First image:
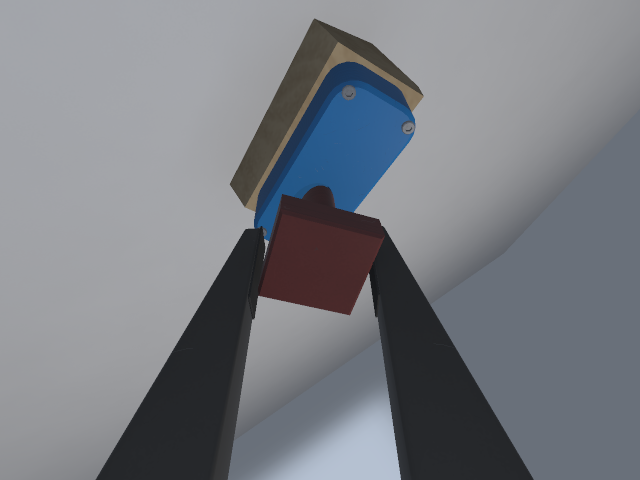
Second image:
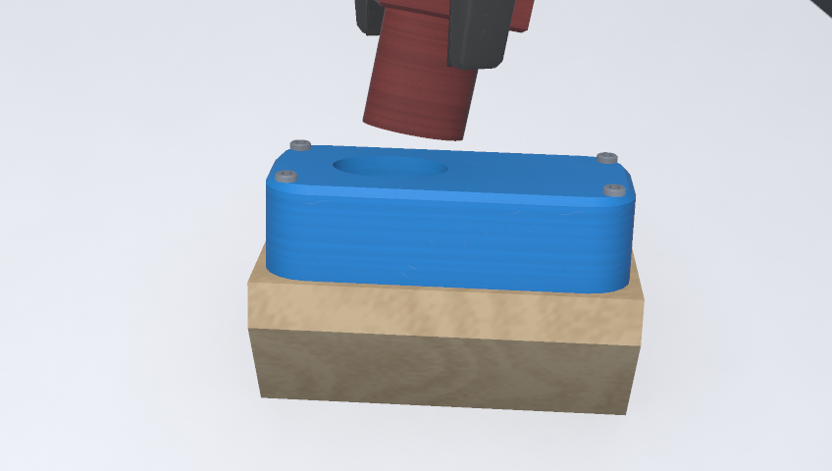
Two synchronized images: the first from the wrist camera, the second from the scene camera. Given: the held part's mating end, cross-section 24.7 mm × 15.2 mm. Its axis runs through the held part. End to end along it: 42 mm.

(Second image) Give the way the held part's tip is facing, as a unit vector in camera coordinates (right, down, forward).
[-0.20, 0.95, 0.23]
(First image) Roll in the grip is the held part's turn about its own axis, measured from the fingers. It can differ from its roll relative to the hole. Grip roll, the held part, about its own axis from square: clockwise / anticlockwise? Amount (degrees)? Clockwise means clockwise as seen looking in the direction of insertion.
Clockwise, 18°
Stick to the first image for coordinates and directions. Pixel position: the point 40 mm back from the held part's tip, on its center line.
(317, 264)
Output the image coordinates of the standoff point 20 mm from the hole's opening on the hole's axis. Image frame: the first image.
(309, 236)
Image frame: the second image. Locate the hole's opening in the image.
(390, 166)
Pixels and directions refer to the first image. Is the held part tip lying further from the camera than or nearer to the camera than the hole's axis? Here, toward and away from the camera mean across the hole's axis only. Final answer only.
Nearer
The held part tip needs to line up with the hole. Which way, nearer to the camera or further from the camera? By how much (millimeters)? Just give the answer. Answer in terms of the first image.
Further, 4.4 mm
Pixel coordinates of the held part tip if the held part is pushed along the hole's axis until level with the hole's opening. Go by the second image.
(411, 167)
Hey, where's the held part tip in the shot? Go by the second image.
(412, 130)
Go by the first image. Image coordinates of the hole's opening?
(309, 207)
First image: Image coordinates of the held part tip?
(315, 211)
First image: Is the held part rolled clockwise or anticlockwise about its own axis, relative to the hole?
Anticlockwise
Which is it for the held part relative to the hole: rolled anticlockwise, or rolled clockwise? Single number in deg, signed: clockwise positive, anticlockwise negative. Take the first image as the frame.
-13
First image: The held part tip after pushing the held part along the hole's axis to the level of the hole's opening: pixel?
(315, 199)
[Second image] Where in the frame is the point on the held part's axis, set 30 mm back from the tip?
(439, 5)
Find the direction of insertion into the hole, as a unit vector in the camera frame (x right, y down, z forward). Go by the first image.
[-0.02, -0.66, 0.75]
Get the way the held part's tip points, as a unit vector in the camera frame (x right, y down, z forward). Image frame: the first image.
[-0.03, -0.50, 0.86]
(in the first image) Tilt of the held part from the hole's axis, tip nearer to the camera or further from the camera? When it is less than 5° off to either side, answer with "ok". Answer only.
Further
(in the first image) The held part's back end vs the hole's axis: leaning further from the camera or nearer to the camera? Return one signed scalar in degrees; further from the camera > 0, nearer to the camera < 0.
-11
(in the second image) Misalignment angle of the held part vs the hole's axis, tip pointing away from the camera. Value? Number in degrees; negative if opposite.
-5
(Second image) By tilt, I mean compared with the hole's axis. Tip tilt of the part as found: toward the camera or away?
As found, the tip is tilted 5° toward the camera.
